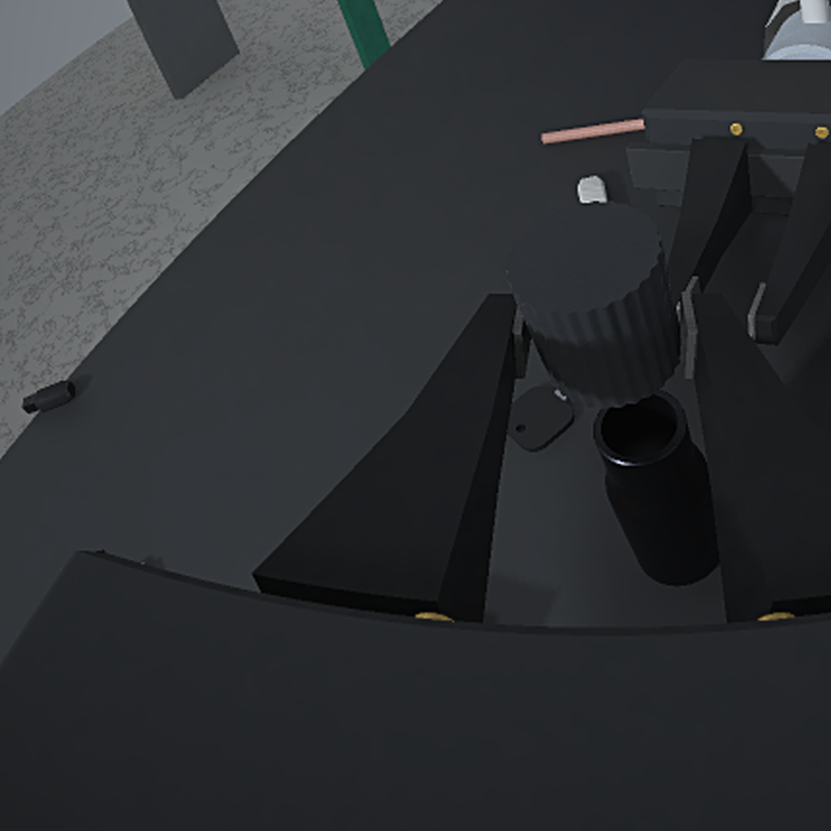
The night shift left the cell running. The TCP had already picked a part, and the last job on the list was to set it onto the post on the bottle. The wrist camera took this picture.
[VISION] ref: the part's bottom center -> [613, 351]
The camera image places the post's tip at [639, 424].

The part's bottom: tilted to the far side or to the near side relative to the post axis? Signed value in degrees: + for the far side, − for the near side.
0

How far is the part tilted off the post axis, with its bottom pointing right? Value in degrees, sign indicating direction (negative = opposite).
0
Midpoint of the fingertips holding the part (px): [604, 314]
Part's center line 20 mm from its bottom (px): [594, 290]
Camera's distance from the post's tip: 18.6 cm
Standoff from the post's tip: 30.5 mm
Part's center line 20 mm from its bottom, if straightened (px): [594, 290]
